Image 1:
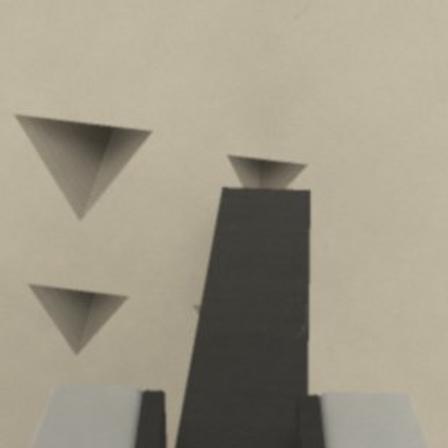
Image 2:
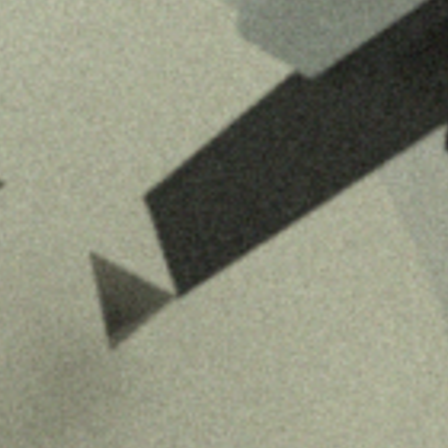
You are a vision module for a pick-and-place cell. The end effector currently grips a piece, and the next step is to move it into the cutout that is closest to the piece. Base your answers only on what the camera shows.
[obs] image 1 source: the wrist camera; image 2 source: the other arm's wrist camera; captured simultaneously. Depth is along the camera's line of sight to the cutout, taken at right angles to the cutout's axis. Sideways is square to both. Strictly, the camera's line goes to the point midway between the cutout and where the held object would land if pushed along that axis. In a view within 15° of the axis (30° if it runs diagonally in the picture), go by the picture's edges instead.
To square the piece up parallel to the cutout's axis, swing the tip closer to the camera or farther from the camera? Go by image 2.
Closer
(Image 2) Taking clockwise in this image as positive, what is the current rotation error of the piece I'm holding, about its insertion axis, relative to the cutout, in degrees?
-8°
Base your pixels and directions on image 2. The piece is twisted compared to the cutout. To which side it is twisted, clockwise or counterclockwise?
Counterclockwise
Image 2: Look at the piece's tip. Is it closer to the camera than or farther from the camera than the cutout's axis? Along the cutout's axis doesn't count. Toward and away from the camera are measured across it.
Farther
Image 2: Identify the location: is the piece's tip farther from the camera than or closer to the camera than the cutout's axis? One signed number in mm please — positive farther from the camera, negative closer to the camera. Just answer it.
2.5
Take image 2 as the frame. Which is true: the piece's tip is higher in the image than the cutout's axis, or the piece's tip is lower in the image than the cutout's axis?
Higher
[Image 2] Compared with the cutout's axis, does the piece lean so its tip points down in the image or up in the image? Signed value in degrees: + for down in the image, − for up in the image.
2
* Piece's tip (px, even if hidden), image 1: (266, 207)
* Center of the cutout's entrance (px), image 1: (264, 179)
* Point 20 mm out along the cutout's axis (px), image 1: (261, 266)
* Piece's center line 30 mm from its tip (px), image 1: (250, 377)
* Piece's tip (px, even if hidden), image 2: (184, 244)
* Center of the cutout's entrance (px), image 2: (126, 299)
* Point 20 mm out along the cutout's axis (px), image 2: (218, 242)
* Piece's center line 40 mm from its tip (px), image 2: (409, 82)
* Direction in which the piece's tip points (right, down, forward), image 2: [-0.54, 0.14, 0.83]
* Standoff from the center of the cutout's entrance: 11.4 mm
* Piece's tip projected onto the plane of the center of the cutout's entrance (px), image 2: (133, 276)
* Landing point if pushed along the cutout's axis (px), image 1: (267, 162)
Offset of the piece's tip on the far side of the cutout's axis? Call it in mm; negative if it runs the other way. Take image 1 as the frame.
-2.9
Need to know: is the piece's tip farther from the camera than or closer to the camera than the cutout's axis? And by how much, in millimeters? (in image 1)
Closer, 2.9 mm
